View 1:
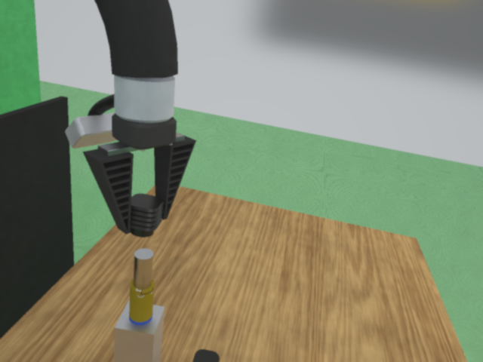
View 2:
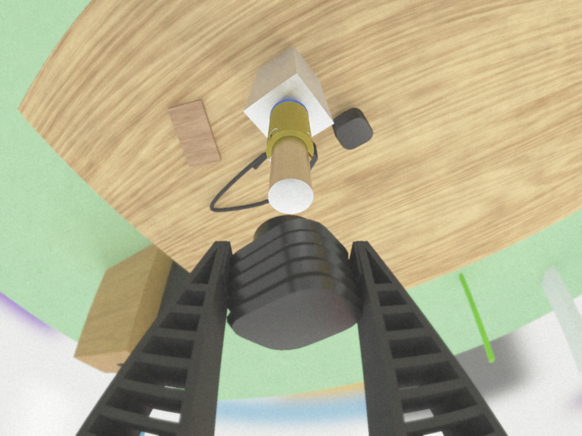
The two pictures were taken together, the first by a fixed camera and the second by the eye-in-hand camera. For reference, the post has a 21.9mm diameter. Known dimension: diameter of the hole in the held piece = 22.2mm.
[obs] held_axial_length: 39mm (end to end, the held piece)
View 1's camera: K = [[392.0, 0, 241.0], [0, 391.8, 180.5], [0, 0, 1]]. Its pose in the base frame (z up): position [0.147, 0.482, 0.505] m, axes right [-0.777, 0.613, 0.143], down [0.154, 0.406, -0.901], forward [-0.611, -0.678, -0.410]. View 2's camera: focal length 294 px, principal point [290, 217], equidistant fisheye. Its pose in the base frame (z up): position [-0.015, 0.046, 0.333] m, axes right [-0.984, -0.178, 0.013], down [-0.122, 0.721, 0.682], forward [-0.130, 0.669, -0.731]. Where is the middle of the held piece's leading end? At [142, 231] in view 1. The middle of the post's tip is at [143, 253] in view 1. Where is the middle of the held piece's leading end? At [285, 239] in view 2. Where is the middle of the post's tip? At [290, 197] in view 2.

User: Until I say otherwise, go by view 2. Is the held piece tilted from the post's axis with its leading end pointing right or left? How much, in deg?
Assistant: Left, 6 degrees
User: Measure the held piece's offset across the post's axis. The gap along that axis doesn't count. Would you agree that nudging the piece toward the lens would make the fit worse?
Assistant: Yes
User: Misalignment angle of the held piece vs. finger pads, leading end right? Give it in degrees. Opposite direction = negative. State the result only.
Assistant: -6
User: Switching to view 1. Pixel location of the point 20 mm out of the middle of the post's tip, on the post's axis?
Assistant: [144, 239]
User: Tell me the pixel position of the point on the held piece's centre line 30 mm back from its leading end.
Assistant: [145, 208]
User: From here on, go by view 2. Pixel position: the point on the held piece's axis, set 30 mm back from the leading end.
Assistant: [294, 302]
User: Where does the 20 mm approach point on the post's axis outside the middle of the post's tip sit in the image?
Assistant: [291, 225]
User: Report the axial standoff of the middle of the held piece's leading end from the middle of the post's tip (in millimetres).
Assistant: 30.1 mm
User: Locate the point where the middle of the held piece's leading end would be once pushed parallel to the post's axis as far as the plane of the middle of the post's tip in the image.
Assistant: [285, 192]
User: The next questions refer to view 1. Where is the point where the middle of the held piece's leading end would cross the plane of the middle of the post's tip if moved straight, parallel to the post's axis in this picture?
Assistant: [141, 253]
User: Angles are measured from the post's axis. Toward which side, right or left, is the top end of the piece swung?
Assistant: right
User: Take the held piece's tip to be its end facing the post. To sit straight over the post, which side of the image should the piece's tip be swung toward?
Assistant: Right
